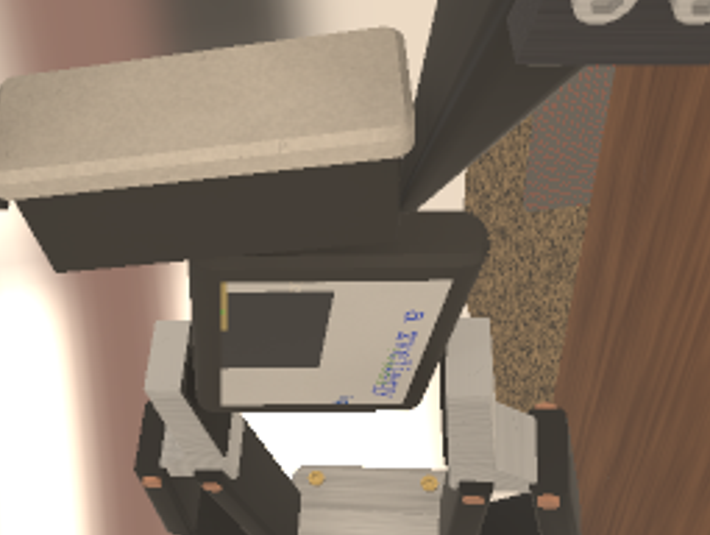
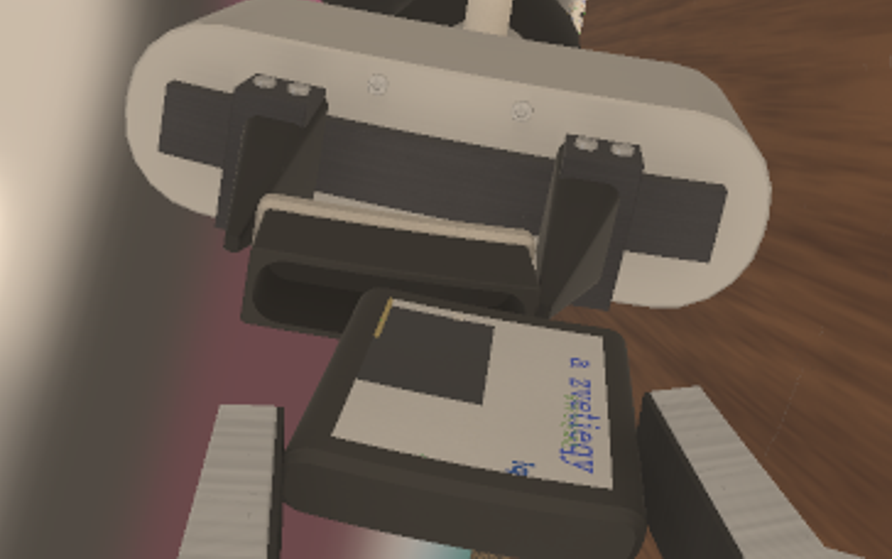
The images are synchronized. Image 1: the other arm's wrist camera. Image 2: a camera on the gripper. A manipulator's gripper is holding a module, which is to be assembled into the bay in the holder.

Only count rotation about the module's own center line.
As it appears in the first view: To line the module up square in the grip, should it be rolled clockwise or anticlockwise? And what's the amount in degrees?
Clockwise, 8.2°
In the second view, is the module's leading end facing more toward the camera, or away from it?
Away
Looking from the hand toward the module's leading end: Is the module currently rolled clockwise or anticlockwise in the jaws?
Clockwise
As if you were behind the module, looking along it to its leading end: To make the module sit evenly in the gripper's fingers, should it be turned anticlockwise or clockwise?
Anticlockwise
